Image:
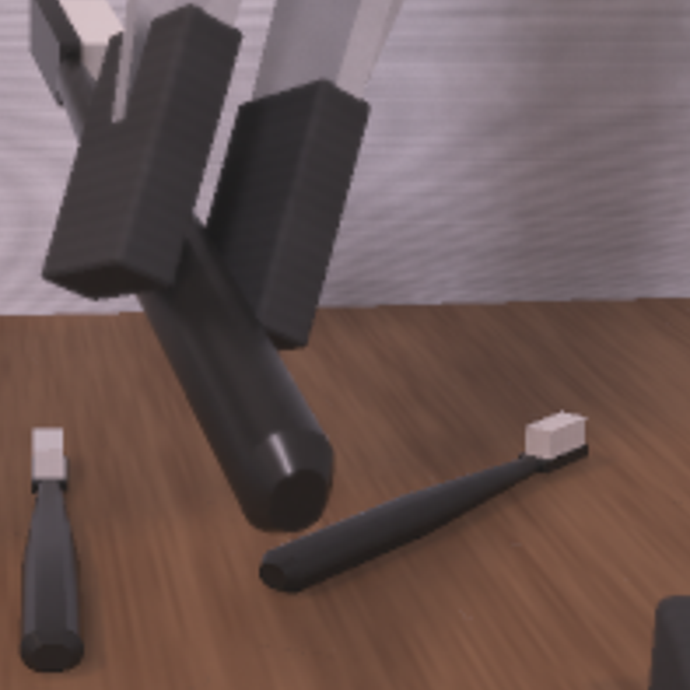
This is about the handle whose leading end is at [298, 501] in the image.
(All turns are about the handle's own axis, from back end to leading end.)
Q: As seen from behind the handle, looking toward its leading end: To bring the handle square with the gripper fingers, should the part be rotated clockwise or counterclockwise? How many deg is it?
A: Counterclockwise, 29 deg
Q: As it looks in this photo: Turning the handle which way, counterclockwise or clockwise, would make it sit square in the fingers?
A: Clockwise
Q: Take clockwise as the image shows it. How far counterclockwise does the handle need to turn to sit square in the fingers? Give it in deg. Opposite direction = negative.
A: -29
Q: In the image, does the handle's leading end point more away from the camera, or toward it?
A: Toward
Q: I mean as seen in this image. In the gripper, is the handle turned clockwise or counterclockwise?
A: Counterclockwise
